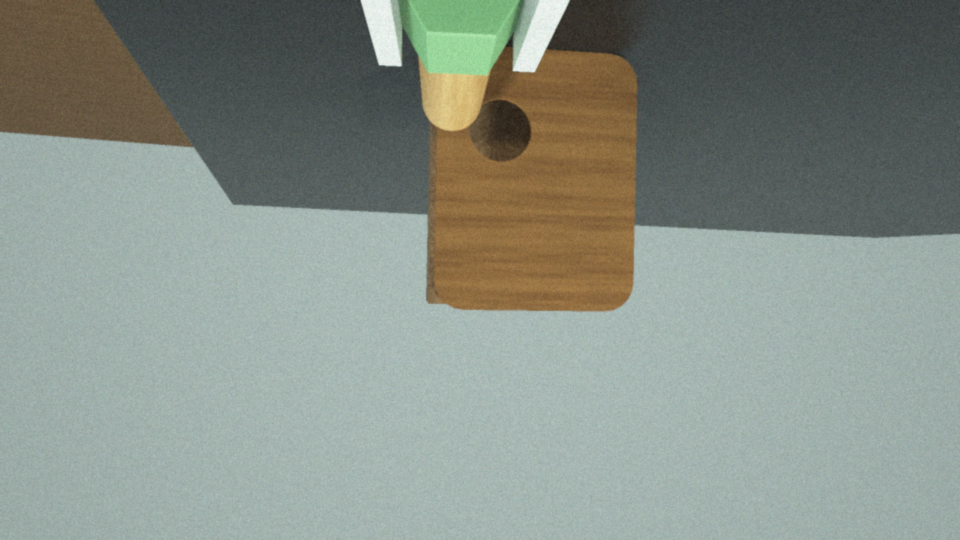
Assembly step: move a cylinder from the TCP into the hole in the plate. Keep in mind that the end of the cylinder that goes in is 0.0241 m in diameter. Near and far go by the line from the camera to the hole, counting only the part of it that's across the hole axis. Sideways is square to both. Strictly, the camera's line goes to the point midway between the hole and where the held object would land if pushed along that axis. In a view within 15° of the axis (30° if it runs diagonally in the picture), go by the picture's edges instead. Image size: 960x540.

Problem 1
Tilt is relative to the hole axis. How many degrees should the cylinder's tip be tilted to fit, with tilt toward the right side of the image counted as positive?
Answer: -3°
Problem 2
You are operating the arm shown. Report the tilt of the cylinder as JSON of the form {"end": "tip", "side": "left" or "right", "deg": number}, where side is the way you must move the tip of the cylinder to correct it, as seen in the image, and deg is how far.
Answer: {"end": "tip", "side": "left", "deg": 3}
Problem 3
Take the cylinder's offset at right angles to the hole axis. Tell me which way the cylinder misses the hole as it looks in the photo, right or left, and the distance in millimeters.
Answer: Left, 24.1 millimeters
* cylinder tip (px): x=451, y=101
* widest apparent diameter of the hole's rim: 63 px
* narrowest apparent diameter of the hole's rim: 61 px
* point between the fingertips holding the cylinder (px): x=458, y=34
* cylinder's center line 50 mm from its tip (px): x=455, y=57
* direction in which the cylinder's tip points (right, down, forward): [-0.07, 0.00, 1.00]
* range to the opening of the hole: 27.1 cm
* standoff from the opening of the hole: 21.1 mm
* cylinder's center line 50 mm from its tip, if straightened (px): x=463, y=57
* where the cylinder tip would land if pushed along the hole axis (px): x=448, y=115
